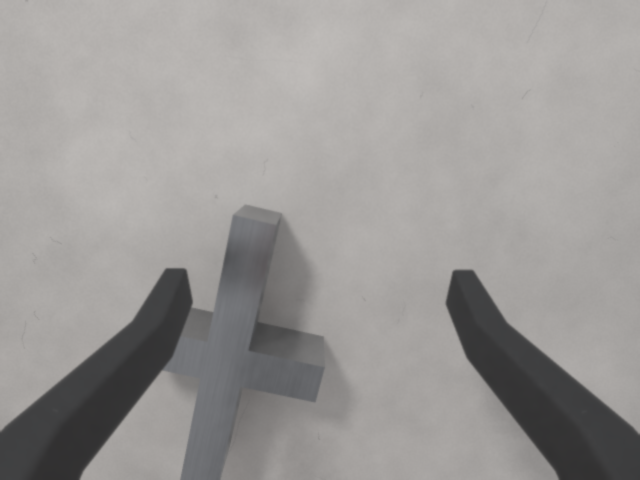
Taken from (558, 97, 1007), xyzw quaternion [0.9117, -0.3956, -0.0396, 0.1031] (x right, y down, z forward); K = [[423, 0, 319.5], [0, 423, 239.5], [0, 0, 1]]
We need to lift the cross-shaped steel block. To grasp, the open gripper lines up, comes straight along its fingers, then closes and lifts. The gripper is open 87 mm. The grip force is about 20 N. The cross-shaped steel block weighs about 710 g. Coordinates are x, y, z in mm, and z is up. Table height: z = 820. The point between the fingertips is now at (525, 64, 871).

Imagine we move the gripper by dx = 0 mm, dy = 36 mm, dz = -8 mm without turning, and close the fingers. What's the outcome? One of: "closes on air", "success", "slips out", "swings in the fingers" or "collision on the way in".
closes on air

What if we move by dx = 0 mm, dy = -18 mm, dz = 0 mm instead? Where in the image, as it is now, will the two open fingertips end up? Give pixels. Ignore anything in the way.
(231, 320) and (484, 321)

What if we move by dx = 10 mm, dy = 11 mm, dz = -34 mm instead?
(209, 226) and (422, 227)
